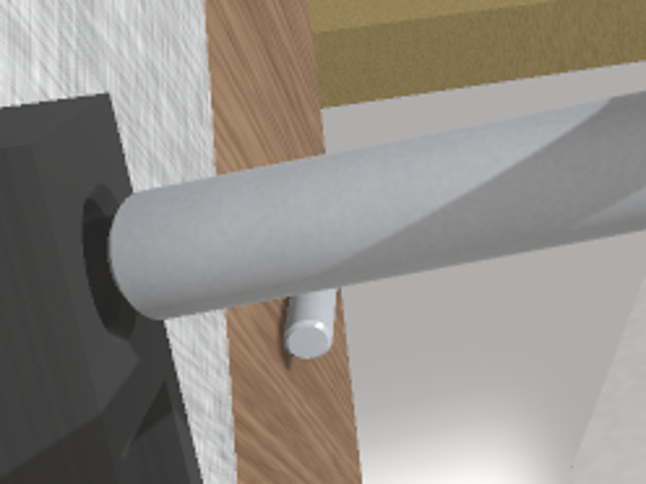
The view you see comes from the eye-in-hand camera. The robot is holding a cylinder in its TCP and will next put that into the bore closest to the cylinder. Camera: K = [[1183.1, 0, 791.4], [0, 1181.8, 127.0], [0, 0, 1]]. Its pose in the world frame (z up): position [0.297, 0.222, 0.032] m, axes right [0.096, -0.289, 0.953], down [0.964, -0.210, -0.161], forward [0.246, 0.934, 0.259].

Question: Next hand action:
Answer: Tilt the cylinder's tail end 21° away from the viewer, pivoting on its tip. Then push it straight in.
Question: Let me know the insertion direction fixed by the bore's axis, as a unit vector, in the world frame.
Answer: [0.00, 0.00, -1.00]
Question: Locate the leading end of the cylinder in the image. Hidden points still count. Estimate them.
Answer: (144, 256)
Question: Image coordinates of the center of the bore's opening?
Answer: (111, 262)
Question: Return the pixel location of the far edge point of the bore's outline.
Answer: (131, 258)
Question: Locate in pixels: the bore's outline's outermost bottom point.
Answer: (122, 329)
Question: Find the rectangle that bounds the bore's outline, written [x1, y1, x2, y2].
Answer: [86, 195, 133, 329]
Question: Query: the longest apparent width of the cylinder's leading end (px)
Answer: 106 px
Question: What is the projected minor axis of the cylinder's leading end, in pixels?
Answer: 70 px
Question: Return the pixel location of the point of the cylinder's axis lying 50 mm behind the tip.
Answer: (585, 171)
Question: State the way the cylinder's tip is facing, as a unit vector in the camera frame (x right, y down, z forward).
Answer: [-0.98, 0.19, 0.11]
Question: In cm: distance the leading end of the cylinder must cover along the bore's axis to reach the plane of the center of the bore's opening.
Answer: 0.33 cm
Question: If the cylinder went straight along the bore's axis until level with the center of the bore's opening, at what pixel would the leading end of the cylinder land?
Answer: (111, 262)
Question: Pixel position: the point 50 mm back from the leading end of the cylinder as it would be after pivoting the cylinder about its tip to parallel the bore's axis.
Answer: (602, 177)
